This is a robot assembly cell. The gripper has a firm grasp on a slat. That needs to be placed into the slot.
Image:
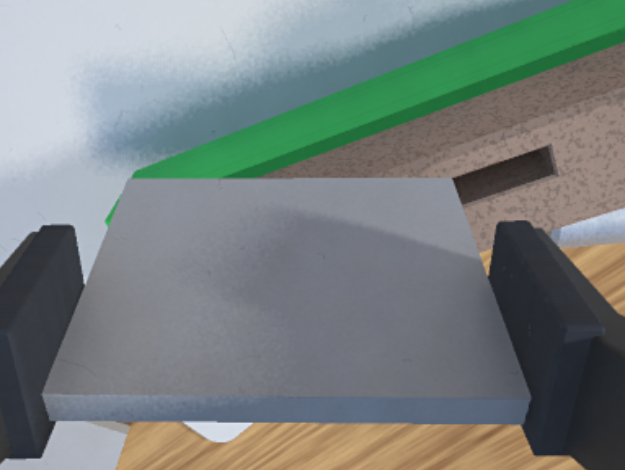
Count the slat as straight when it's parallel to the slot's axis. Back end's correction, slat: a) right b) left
b

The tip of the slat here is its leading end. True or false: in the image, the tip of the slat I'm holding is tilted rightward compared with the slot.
False

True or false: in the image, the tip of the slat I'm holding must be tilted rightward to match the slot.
True

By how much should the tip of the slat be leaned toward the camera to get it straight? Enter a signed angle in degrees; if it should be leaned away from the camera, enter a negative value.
-5°

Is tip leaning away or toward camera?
toward

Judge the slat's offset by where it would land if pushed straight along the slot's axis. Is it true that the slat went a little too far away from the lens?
No

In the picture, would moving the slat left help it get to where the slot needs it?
No

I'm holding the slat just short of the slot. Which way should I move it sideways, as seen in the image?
Right.

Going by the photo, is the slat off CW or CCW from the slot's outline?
It's off 22° CW.
